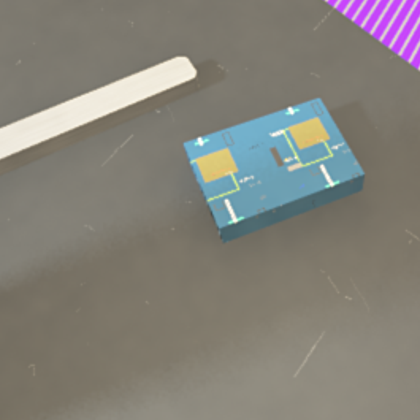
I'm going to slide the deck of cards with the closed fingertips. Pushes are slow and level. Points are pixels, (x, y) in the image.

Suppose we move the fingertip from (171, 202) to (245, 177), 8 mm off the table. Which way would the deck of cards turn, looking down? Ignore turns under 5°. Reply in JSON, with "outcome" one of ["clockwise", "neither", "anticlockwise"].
{"outcome": "neither"}

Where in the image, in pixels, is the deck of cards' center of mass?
(273, 167)

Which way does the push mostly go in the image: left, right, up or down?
right
